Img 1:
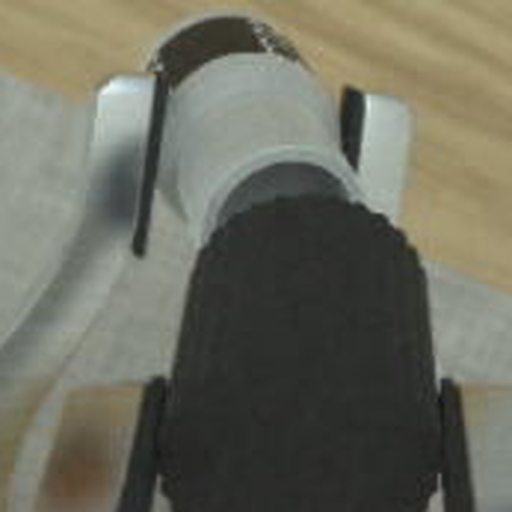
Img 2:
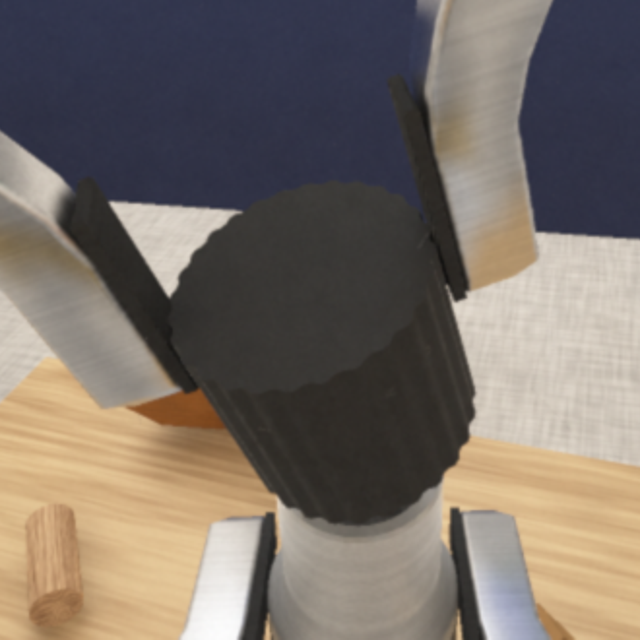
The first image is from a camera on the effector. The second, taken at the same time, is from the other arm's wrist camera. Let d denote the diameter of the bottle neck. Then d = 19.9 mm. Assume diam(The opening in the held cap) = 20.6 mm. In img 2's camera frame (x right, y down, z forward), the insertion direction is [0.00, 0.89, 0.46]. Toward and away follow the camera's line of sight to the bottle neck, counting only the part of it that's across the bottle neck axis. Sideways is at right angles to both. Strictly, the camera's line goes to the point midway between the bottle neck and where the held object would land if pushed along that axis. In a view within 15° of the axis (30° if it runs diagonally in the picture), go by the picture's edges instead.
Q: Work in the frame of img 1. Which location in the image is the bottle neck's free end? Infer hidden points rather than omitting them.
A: [285, 228]
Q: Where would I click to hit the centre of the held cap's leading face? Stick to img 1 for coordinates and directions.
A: [308, 294]
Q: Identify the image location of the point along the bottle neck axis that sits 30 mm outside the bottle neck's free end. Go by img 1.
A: [358, 383]
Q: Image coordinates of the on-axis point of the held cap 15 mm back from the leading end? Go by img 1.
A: [303, 402]
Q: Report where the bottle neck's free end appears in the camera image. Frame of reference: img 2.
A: [359, 466]
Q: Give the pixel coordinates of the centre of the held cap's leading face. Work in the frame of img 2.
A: [361, 409]
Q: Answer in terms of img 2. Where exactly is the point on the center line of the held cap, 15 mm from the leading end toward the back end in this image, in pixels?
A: [322, 322]
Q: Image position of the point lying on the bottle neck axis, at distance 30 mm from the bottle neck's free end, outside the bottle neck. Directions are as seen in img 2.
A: [353, 251]
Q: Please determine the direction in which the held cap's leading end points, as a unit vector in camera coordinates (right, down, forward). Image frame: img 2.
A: [0.23, 0.75, 0.62]
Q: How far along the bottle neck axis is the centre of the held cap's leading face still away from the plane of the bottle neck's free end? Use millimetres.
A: 10.9 mm
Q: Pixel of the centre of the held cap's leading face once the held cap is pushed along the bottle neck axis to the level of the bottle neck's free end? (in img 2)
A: [363, 479]
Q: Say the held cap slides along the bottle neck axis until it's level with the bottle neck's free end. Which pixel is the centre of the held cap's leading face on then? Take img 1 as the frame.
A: [285, 244]
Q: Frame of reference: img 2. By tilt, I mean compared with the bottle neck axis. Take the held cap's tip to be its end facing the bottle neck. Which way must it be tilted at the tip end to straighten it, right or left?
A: left
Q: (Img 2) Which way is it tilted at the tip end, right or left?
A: right
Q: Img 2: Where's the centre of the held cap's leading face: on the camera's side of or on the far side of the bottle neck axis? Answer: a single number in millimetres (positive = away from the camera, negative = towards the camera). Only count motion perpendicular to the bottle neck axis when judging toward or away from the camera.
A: -2.0
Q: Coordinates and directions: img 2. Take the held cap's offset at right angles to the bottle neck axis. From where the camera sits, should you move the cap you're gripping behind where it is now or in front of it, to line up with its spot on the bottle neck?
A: Behind
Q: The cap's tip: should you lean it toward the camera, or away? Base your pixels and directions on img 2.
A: toward
